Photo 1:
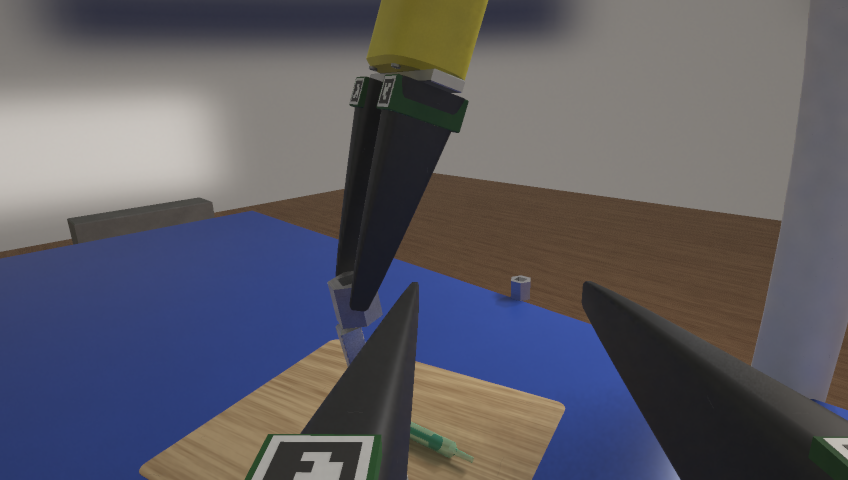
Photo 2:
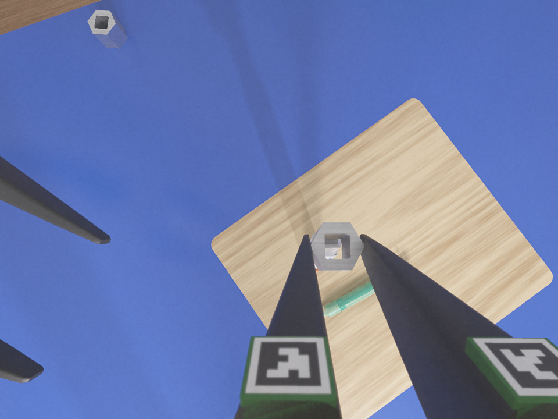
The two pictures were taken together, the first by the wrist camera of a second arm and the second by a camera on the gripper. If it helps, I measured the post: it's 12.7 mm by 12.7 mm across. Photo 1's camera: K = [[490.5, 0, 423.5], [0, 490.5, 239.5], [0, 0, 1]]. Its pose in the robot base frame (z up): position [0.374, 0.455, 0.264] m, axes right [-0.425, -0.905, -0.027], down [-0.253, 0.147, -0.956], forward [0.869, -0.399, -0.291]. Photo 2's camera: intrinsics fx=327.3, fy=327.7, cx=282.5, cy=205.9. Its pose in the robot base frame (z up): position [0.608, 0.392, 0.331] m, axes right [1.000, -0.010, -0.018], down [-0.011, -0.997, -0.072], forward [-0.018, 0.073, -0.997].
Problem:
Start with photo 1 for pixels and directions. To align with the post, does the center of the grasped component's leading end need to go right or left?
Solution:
left

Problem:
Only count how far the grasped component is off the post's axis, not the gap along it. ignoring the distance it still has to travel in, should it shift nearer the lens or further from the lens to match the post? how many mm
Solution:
nearer the lens, 1 mm

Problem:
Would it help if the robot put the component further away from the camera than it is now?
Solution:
No

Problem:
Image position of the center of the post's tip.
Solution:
(347, 324)

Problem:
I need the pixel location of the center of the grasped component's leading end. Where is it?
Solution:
(359, 317)

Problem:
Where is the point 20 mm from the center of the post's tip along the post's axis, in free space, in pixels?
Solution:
(338, 294)

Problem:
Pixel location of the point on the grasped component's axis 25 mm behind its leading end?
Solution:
(350, 279)

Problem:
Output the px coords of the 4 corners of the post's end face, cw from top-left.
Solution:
(336, 323), (352, 317), (358, 324), (341, 331)

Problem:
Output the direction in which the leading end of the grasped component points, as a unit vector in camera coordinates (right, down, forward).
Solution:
[0.16, 0.93, 0.33]

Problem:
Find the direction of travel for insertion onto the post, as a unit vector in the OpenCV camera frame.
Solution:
[0.20, 0.91, 0.36]

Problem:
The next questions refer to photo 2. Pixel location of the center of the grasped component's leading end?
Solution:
(330, 250)

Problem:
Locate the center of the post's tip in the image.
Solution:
(330, 236)

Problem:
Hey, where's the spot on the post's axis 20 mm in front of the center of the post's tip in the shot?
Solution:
(334, 230)

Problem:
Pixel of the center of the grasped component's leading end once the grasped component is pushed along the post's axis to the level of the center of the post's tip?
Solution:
(330, 250)

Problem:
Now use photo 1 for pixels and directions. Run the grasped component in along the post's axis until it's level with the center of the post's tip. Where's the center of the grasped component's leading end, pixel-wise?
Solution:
(360, 319)

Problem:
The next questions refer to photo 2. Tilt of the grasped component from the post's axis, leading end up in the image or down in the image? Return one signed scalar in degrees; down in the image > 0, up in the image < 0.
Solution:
-3

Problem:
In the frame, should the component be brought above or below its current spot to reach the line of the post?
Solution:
Above

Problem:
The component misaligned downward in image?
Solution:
Yes
